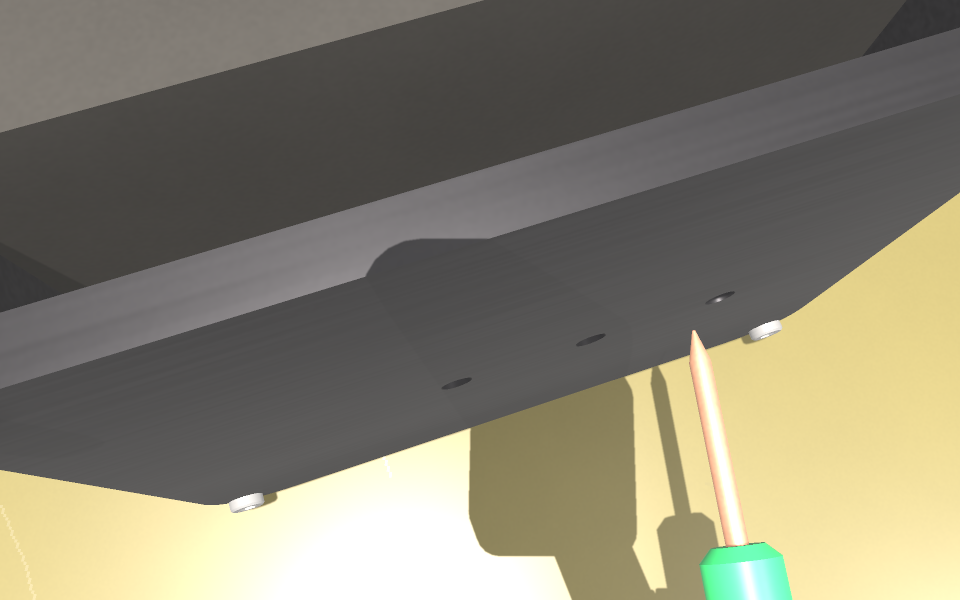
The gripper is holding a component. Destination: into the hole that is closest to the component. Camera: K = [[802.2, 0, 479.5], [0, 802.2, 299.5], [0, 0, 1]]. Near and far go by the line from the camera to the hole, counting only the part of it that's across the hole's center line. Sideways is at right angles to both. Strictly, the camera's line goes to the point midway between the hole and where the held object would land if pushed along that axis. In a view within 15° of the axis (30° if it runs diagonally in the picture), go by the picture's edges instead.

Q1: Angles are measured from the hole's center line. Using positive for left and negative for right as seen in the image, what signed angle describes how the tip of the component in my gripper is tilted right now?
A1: -10.9°
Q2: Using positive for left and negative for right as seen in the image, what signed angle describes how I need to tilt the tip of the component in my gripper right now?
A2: 10.9°
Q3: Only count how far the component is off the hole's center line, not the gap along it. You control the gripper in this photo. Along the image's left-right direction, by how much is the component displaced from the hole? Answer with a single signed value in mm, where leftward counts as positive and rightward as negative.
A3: +5.7 mm
